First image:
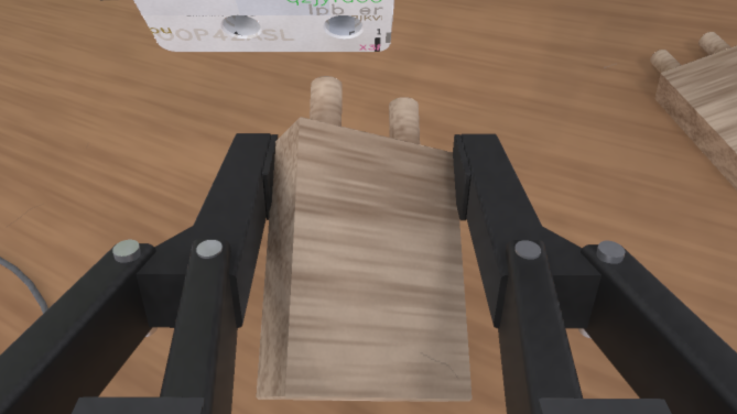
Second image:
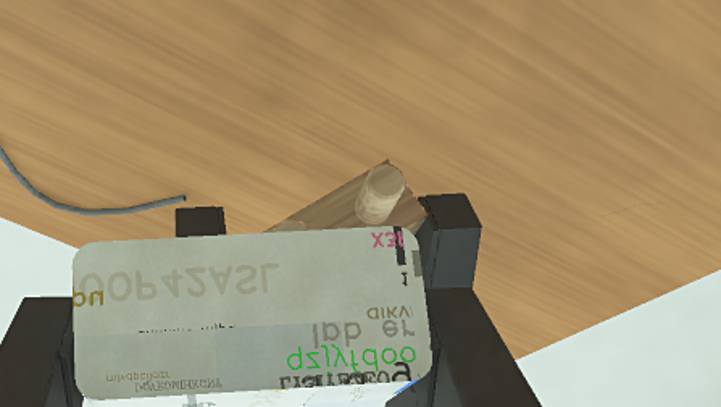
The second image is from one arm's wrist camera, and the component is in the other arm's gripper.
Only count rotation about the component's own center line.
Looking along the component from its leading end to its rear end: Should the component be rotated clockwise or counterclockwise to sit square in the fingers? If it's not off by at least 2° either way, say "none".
Clockwise
